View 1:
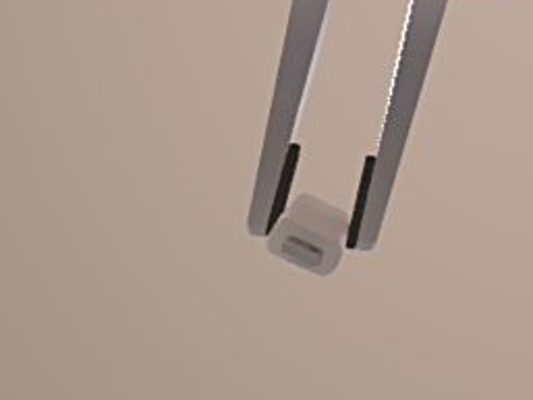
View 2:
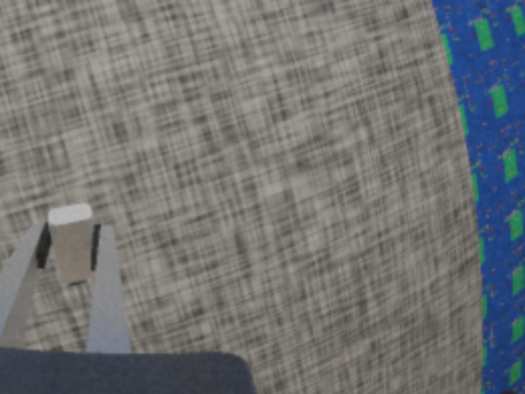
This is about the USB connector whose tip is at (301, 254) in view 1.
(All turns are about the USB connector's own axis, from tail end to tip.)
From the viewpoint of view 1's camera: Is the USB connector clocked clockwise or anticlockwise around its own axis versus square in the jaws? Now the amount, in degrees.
16.8° clockwise
